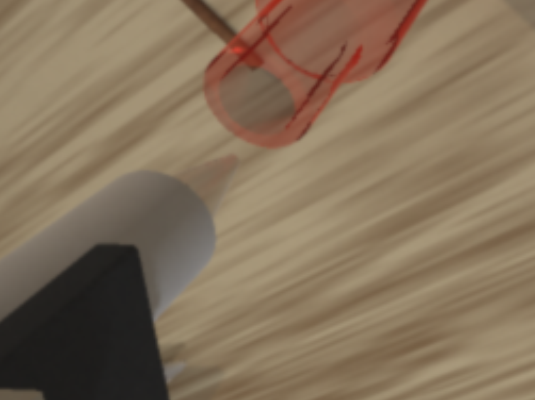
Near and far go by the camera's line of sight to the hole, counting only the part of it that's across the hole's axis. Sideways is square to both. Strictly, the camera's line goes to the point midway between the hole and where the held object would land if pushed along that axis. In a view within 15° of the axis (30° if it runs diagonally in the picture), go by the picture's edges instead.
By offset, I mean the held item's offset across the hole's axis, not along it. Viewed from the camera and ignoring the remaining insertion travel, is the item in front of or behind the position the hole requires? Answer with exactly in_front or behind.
behind

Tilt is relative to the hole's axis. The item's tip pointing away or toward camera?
away

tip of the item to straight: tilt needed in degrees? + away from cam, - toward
-13°

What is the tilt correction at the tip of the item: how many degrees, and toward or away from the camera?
13° toward the camera
